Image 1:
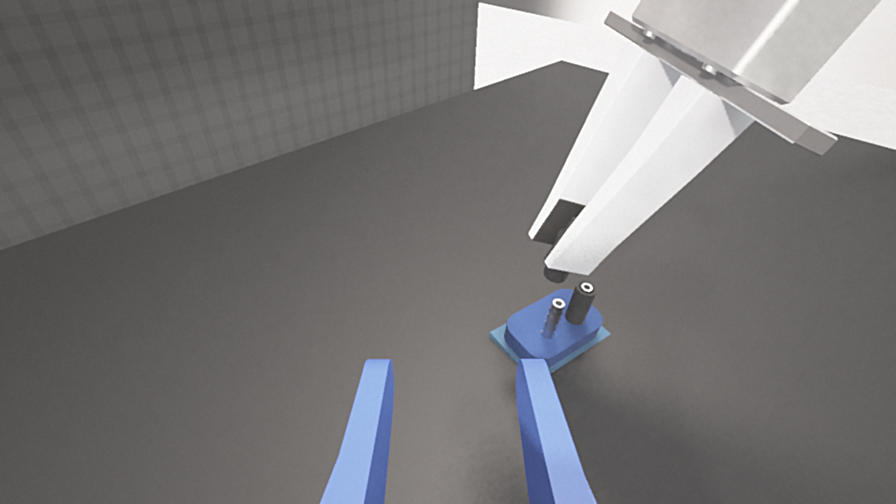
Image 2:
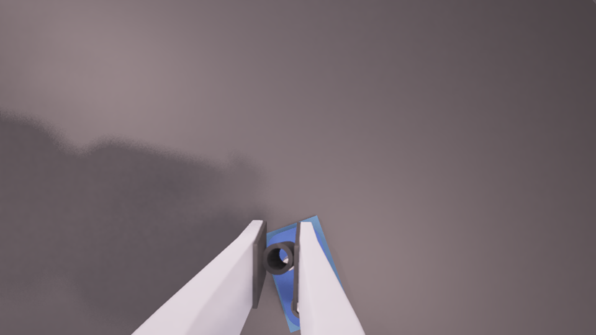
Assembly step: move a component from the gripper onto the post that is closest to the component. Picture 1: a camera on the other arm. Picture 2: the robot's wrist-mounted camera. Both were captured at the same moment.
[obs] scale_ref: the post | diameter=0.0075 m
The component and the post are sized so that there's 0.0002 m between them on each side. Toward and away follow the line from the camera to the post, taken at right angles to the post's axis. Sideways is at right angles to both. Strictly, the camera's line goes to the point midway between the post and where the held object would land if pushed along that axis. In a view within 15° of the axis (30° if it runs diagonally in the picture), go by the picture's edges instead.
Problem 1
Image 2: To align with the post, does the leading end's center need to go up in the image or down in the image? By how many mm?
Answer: Down, 7 mm

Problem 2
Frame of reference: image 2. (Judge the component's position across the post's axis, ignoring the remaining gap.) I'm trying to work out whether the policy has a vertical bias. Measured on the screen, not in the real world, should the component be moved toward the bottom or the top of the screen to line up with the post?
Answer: Bottom

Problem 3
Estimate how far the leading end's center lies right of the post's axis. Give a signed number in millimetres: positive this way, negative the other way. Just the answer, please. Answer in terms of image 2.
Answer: 2

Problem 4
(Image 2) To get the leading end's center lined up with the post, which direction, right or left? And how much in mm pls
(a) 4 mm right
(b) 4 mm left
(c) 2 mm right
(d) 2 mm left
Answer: d

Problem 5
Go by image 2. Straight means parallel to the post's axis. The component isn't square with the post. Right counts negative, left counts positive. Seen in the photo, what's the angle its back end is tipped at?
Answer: 4.3°

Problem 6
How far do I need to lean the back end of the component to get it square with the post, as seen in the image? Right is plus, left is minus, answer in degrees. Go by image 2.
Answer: 4.3°
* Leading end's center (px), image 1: [555, 274]
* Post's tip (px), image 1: [558, 303]
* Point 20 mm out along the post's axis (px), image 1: [568, 276]
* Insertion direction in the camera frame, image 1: [-0.07, 0.73, 0.68]
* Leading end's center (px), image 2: [288, 253]
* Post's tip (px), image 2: [288, 264]
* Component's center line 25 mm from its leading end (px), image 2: [277, 258]
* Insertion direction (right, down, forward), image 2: [0.05, 0.21, 0.98]
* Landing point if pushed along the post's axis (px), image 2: [291, 251]
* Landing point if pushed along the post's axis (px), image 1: [545, 302]
